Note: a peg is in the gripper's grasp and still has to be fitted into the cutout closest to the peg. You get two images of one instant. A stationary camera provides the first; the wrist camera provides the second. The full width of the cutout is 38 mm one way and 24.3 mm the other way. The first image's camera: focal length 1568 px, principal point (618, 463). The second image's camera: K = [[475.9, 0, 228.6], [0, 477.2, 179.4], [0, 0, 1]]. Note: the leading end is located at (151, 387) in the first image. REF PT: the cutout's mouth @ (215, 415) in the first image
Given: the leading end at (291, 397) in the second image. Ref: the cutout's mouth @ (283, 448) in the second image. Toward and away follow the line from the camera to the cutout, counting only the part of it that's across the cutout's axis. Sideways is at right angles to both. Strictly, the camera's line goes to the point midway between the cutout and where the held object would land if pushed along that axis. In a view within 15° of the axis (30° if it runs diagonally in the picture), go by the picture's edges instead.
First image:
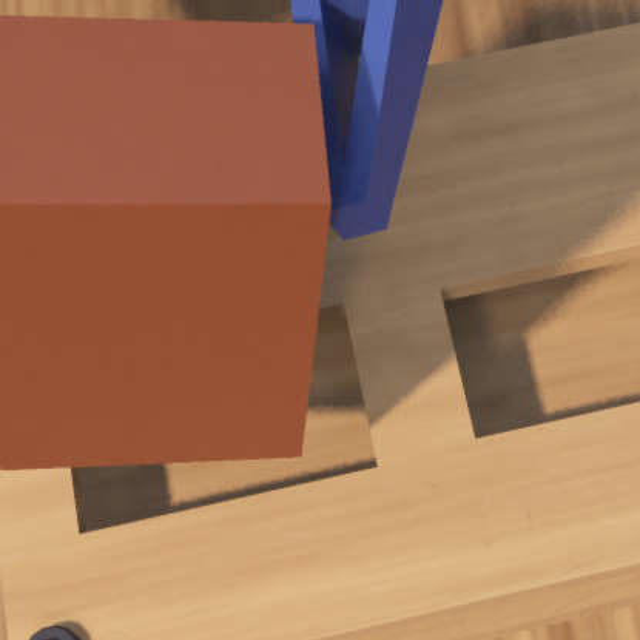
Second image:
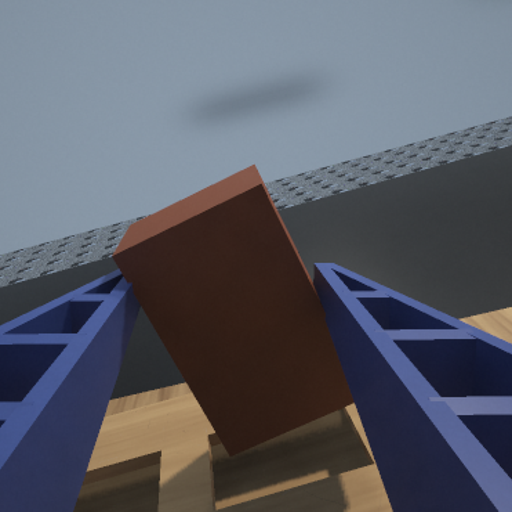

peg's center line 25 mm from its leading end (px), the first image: (143, 280)
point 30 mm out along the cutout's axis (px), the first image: (153, 307)
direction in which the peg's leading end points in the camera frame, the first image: [-0.23, 0.42, 0.88]
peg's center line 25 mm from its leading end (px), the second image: (247, 315)
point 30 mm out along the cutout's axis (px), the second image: (257, 341)
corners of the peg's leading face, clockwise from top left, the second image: (228, 397), (344, 345), (367, 397), (230, 456)
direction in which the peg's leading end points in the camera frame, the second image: [0.45, 0.87, 0.21]
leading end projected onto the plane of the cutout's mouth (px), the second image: (301, 440)
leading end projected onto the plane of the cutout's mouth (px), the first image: (178, 428)

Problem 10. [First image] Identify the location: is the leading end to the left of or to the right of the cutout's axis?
left

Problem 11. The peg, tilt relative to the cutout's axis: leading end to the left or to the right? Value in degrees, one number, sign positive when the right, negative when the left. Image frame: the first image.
-12

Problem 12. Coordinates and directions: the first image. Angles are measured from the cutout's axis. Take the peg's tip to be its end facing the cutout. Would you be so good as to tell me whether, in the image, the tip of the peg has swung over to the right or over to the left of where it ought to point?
It has swung 12° over to the left.

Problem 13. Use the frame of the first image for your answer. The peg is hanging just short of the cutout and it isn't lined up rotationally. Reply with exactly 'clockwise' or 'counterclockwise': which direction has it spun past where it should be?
clockwise

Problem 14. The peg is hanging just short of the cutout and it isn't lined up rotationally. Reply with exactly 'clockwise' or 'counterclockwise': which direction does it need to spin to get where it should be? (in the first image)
counterclockwise
